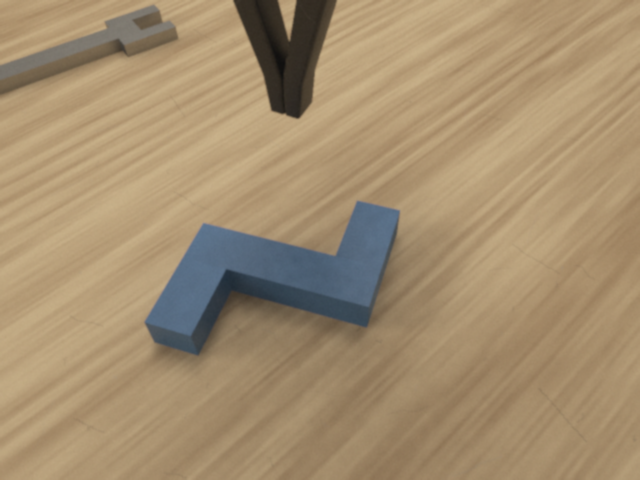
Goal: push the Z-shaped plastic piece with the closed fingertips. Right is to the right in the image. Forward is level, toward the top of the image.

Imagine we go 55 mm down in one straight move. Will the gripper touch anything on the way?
No.
